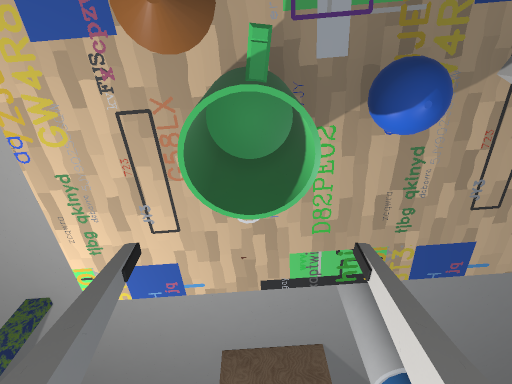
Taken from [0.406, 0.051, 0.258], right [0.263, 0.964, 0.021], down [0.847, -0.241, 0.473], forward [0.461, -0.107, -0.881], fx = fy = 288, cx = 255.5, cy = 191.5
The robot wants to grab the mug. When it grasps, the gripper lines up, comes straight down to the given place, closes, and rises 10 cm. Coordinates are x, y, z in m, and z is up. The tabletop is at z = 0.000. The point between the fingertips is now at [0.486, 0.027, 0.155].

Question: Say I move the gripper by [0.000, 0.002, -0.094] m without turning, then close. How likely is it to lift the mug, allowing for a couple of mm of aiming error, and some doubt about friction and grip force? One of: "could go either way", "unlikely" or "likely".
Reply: likely
